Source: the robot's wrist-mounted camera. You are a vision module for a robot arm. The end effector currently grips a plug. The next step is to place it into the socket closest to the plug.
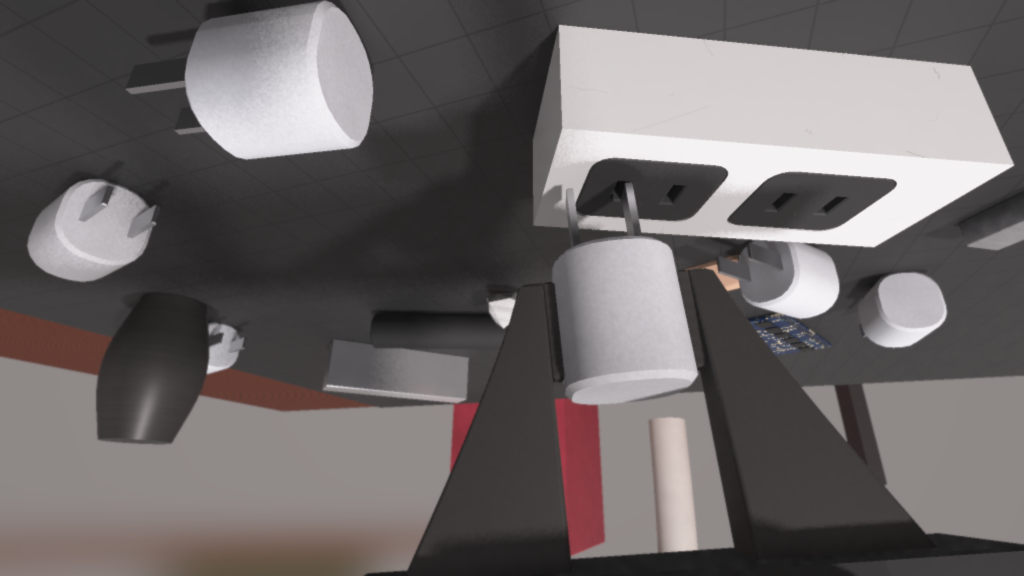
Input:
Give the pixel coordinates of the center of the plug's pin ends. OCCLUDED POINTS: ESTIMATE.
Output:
[597, 192]
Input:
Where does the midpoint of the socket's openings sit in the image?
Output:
[646, 193]
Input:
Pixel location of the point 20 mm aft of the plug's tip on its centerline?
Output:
[610, 274]
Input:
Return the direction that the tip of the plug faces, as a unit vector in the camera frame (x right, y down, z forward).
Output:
[-0.07, -0.92, 0.38]
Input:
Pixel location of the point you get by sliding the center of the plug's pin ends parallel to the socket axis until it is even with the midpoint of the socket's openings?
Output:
[597, 185]
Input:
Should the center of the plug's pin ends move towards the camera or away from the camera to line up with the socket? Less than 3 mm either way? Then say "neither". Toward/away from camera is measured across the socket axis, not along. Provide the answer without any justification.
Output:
away
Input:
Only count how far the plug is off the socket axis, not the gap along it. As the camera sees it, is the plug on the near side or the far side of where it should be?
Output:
the near side
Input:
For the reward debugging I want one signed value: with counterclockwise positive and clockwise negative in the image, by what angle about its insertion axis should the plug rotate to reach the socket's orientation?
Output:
-10°
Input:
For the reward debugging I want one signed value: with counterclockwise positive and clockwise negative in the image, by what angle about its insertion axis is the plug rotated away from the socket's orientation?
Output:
10°
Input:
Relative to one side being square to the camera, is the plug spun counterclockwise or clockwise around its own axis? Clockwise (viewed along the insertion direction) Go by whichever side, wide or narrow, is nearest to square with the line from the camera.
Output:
clockwise
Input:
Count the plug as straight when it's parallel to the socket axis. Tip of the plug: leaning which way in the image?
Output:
Left
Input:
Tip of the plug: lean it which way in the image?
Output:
Right
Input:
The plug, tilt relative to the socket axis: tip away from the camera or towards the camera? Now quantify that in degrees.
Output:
1 deg towards
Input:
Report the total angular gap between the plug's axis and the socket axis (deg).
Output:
5
